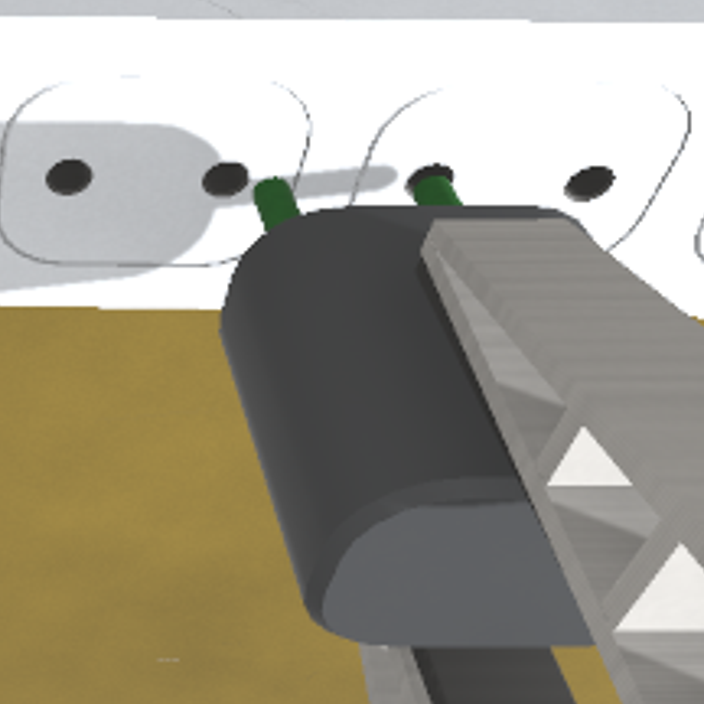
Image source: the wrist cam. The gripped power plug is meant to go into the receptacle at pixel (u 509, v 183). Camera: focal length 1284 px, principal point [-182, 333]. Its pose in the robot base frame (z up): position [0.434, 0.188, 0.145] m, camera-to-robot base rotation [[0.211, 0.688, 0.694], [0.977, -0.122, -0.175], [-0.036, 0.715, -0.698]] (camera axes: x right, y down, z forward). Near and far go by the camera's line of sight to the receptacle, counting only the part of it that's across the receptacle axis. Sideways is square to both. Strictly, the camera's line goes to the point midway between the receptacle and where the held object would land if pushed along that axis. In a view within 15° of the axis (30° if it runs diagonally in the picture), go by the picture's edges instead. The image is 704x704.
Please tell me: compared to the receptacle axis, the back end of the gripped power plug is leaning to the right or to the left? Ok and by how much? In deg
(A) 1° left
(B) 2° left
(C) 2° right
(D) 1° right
C
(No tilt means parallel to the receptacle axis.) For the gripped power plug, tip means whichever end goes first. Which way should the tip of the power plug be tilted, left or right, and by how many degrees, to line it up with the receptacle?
Right, 2 degrees
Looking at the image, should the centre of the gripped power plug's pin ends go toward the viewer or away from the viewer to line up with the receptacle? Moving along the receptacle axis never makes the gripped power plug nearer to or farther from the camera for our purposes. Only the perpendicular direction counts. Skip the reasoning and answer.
Away
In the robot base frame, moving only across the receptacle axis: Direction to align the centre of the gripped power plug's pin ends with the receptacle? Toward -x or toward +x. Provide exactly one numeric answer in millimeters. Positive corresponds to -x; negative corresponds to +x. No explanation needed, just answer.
-5.4
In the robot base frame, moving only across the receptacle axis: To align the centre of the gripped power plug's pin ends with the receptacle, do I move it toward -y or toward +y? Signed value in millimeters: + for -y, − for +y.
-19.5
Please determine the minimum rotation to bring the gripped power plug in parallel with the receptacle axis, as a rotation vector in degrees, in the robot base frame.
[2, 1, 0]
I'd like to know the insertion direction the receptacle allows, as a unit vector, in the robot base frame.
[0.00, 0.00, -1.00]
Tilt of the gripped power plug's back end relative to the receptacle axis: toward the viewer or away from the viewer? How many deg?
0°
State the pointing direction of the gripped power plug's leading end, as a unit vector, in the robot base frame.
[0.02, -0.04, -1.00]
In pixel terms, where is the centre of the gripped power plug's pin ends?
[349, 188]
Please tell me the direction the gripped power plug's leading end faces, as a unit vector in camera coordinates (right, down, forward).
[0.01, -0.70, 0.72]
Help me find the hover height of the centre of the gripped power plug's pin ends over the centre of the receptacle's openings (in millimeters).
3.1 mm
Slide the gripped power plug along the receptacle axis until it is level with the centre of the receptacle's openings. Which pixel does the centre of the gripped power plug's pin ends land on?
[343, 171]
